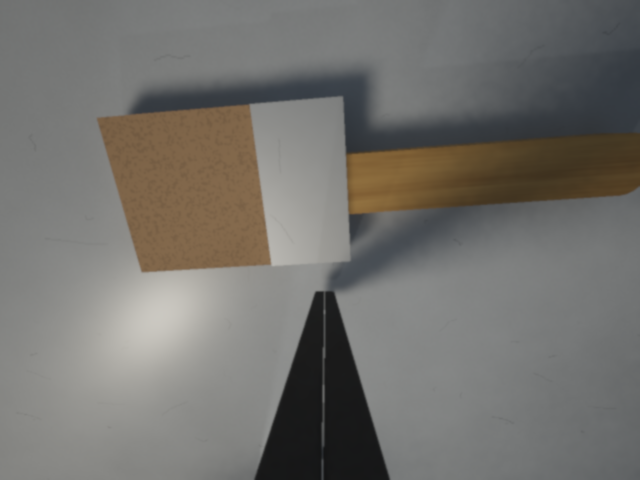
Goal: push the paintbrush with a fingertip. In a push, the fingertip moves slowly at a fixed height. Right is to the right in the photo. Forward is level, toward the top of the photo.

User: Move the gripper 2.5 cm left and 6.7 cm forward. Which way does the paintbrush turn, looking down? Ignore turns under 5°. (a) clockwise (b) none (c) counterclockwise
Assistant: a

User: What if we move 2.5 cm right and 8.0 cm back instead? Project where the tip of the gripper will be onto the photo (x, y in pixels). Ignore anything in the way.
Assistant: (377, 451)
